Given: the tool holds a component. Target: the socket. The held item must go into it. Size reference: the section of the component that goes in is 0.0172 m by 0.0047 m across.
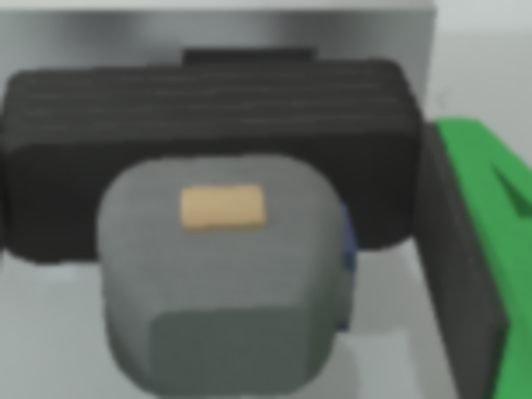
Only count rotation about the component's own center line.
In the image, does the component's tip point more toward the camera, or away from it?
away
